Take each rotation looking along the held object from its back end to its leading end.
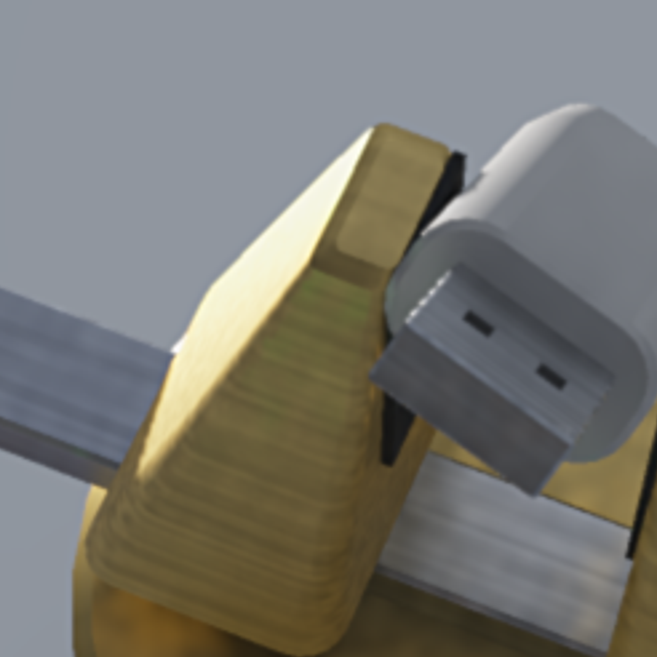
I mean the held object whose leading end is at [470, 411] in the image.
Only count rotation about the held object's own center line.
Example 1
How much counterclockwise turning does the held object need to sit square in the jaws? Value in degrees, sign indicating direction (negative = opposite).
-17
